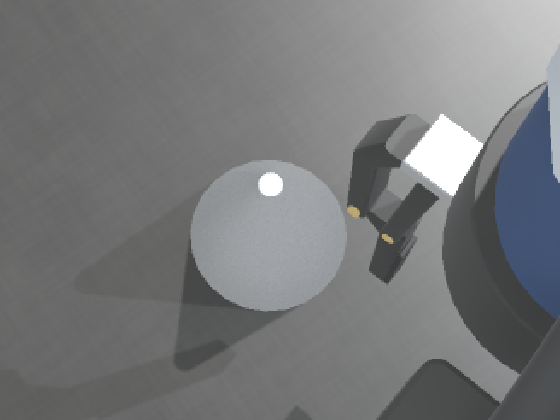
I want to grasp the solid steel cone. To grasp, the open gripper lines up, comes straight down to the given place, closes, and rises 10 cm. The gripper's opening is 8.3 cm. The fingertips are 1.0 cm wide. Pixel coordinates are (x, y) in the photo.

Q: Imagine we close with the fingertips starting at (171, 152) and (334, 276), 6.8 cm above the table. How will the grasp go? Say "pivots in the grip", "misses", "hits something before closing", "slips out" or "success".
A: misses
